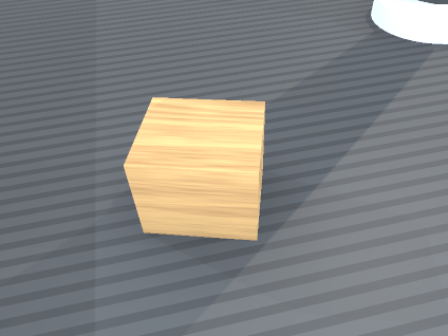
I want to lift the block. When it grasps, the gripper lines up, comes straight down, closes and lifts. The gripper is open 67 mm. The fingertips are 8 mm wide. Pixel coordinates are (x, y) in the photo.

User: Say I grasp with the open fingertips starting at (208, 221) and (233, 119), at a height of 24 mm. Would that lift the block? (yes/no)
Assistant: yes
